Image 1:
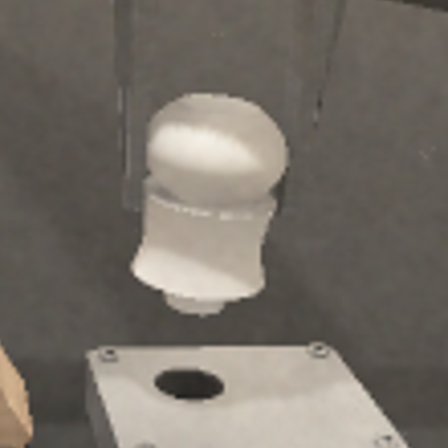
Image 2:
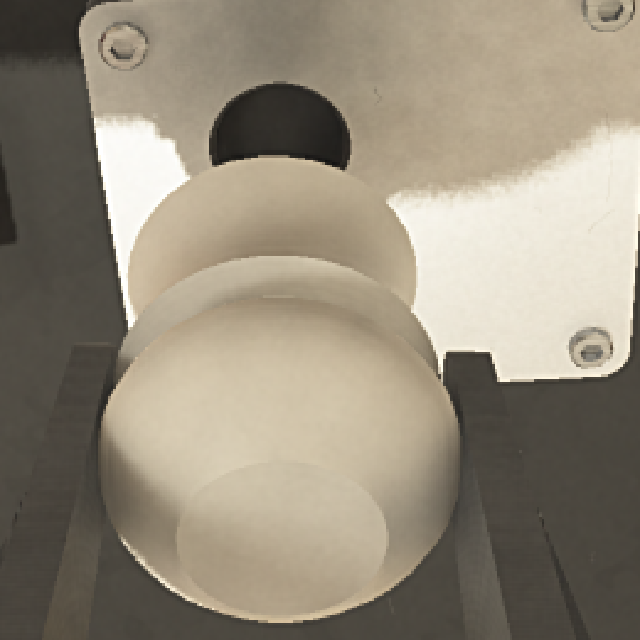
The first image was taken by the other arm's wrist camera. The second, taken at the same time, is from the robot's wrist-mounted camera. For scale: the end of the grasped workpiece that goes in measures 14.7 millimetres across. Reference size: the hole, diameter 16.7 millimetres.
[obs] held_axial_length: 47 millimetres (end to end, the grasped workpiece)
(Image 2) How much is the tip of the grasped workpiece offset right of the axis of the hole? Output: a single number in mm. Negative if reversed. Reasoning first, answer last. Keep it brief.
Leading end at [270, 248], hole at [279, 147]
Gap along the axis ≈ 22.7 mm
Pushed straight in, it lands at [273, 156]
Its miss has a component of 6.4 px left
Scale that way ≈ 7.76 px/mm
Offset = 6.4 / 7.76 = 0.8 mm
Answer: -0.8
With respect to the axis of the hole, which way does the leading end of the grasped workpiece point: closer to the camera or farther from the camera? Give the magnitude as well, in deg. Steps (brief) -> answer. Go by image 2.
Leading end at [270, 248]
30 mm back along its center line: [276, 413]
If it were straight, that would be at [265, 413]
The difference has a component of 0.1 px closer to the camera
At about 8.24 px/mm, that's 0.1 / 8.24 = 0.0 mm
Its rear end leans asin(0.0 / 30) = 0° that way
Answer: 0°
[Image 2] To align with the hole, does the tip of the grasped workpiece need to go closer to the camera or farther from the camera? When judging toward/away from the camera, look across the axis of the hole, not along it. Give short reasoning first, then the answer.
Image 2: leading end at [270, 248], hole at [279, 147]
Image 1: leading end at [194, 302], hole at [189, 383]
Let g be the gap along the axis, d the offset away from image 2's camera, and s the offset to the right in image 2
s ≈ -0.8 mm
In image 2 it looks 11.5 mm out along the axis: 0.46 g + 0.89 d = 11.5
In image 1 it looks 19.7 mm out along the axis: 0.89 g - 0.44 d + 0.07 s = 19.7
Solving: g = 22.8 mm, d = 1.2 mm
Answer: Closer
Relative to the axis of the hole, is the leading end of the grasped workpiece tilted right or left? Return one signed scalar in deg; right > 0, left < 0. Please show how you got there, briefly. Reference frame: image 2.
Leading end at [270, 248]
30 mm back along its center line: [276, 413]
If it were straight, that would be at [265, 413]
The difference has a component of 11.2 px right
At about 10.51 px/mm, that's 11.2 / 10.51 = 1.1 mm
Its rear end leans asin(1.1 / 30) = 2° that way, so its leading end points left
Answer: -2
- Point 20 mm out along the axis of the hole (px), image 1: [196, 311]
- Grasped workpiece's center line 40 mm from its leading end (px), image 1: [216, 136]
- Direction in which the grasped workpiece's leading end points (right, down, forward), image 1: [-0.13, 0.84, 0.52]
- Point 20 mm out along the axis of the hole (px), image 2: [278, 226]
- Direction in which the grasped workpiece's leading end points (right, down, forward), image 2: [0.03, -0.52, 0.85]
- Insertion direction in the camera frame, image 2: [0.06, -0.52, 0.85]
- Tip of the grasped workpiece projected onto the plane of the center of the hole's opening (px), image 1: [186, 386]
